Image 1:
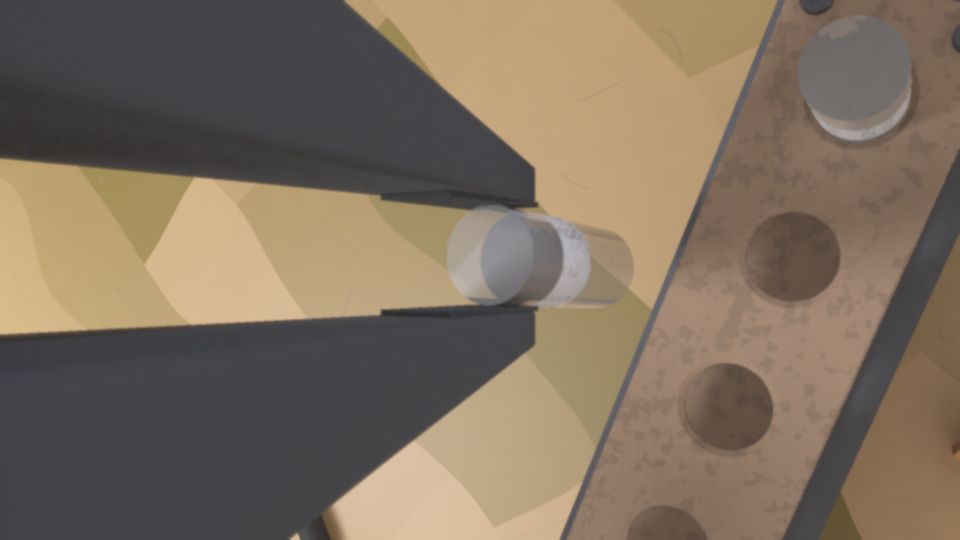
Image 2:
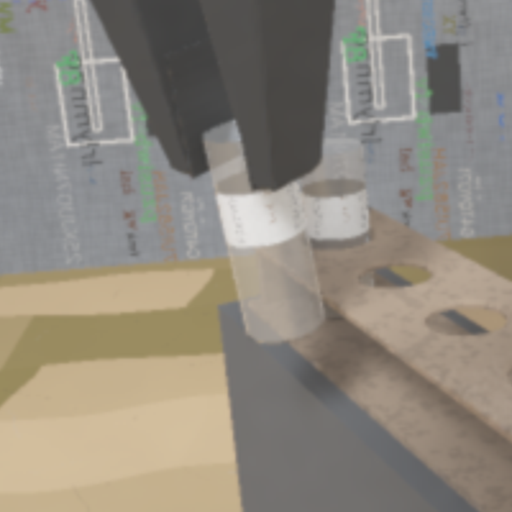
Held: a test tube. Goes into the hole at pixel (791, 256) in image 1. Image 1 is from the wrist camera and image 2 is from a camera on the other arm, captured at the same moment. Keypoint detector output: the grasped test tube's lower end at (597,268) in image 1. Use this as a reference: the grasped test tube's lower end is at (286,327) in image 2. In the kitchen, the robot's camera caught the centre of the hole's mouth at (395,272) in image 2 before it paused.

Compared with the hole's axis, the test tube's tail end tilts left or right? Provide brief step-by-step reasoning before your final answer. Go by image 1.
Tip at (597,268)
30 mm back along its center line: (530,259)
If it were straight, that would be at (544,267)
The difference has a component of 14.6 px left
At about 5.15 px/mm, that's 14.6 / 5.15 = 2.8 mm
Its tail end leans asin(2.8 / 30) = 5° that way, so its tip points right
Final answer: left

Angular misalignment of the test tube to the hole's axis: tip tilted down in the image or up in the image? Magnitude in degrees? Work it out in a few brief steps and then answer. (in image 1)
Tip at (597,268)
30 mm back along its center line: (530,259)
If it were straight, that would be at (544,267)
The difference has a component of 7.5 px up in the image
At about 5.56 px/mm, that's 7.5 / 5.56 = 1.3 mm
Its tail end leans asin(1.3 / 30) = 2° that way, so its tip points down in the image
Final answer: down, 2 deg

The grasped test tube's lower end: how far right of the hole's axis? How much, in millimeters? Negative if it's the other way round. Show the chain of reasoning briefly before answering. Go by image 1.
Tip at (597,268), hole at (791,256)
Gap along the axis ≈ 0.9 mm
Pushed straight in, it lands at (599,268)
Its miss has a component of 191.8 px left
Scale that way ≈ 4.98 px/mm
Offset = 191.8 / 4.98 = 38.5 mm
Final answer: -38.5

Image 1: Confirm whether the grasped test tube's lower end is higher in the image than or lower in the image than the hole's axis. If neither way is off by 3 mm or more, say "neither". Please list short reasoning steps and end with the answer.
Tip at (597,268), hole at (791,256)
Gap along the axis ≈ 0.9 mm
Pushed straight in, it lands at (599,268)
Its miss has a component of 10.6 px down in the image
Scale that way ≈ 4.97 px/mm
Offset = 10.6 / 4.97 = 2.1 mm
Final answer: neither
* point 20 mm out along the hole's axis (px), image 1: (777,254)
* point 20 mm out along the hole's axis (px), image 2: (389,192)
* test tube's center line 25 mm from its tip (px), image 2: (263,218)
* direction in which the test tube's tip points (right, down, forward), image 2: [0.18, 0.93, 0.31]
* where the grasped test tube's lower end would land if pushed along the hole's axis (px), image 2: (286,331)
